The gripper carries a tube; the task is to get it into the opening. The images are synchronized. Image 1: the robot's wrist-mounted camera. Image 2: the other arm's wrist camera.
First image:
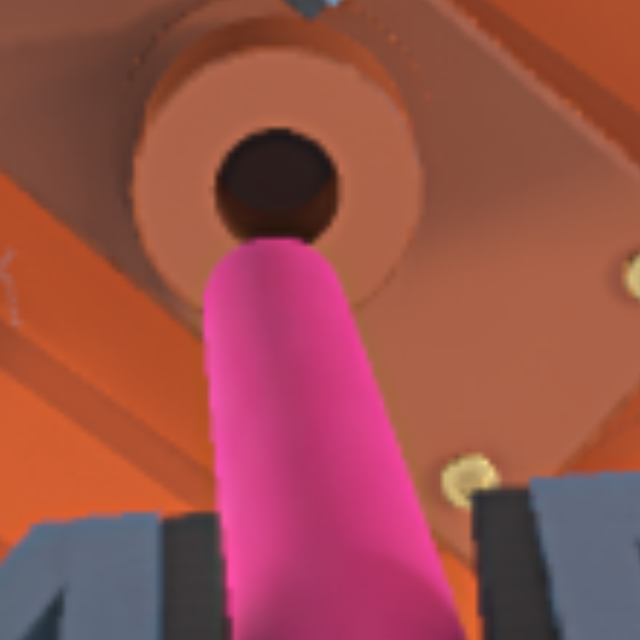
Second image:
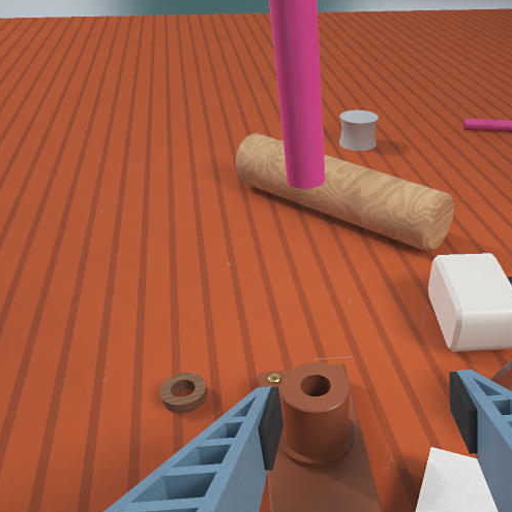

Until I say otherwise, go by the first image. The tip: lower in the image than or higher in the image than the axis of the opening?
higher

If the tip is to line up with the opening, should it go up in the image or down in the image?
down

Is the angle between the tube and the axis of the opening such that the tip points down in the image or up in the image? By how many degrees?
3° down

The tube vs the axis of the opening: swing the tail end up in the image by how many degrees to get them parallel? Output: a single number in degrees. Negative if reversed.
-3

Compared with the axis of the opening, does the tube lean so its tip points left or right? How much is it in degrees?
1° left

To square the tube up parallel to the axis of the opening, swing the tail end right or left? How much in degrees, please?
1° left
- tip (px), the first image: (273, 307)
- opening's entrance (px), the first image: (277, 191)
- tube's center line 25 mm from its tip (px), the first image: (286, 367)
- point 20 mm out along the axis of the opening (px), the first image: (278, 234)
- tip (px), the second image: (306, 179)
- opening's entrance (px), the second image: (315, 385)
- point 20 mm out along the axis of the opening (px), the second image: (314, 333)
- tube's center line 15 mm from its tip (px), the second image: (300, 105)
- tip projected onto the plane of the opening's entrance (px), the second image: (311, 391)
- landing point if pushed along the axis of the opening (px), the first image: (270, 155)

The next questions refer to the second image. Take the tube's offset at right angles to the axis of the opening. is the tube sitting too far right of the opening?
no

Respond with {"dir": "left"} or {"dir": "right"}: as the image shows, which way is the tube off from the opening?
{"dir": "left"}

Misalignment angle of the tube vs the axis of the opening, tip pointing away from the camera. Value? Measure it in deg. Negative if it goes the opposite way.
1

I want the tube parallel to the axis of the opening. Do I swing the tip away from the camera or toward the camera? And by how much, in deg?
1° toward
